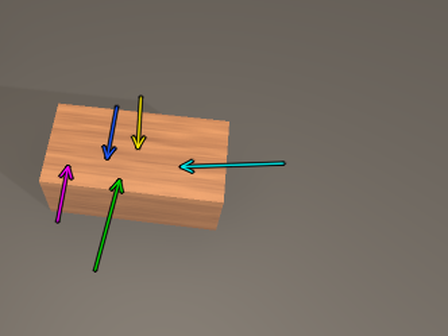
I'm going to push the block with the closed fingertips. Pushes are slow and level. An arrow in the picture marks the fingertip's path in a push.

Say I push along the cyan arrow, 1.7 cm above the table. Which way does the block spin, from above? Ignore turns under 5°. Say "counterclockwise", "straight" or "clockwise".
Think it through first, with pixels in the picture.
The push goes from [283, 163] to [181, 166].
In the picture, it goes mostly left.
The center of mass is at [137, 167].
The push's line passes through the center of mass.
Pushing left, through the center of mass, slides it with almost no turn.
Answer: straight
